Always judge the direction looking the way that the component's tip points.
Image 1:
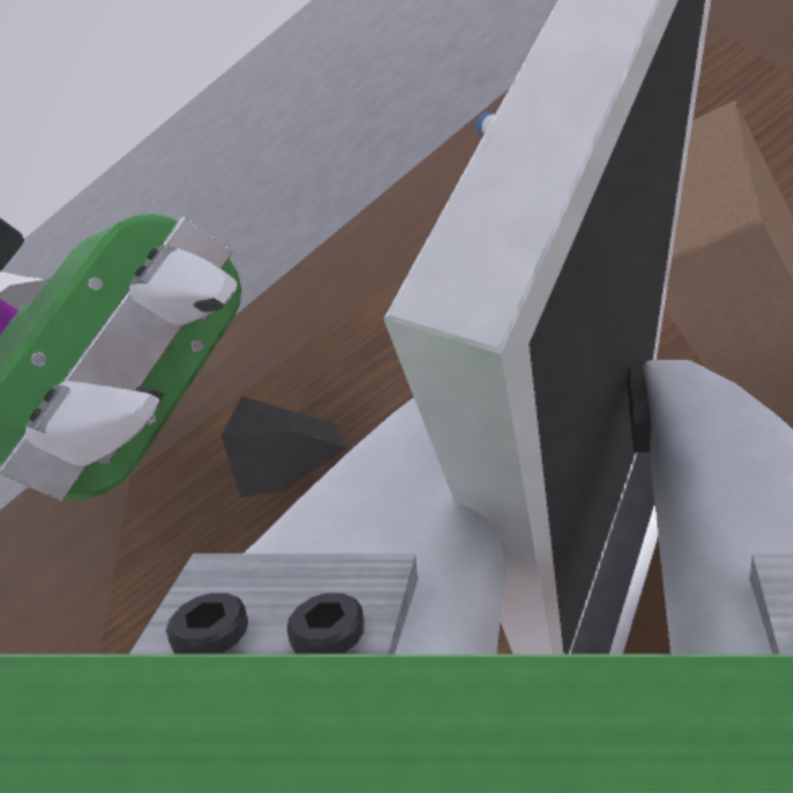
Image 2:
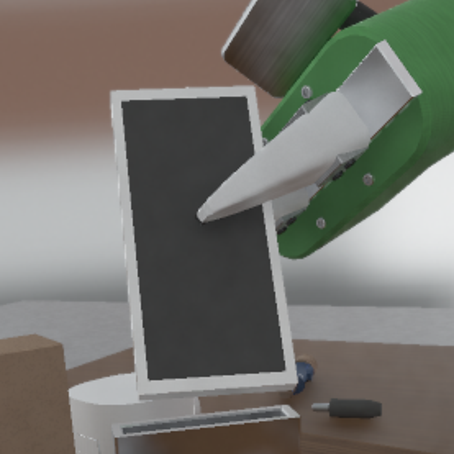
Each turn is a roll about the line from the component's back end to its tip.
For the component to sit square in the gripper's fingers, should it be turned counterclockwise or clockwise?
counterclockwise

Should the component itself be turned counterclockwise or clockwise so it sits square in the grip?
counterclockwise
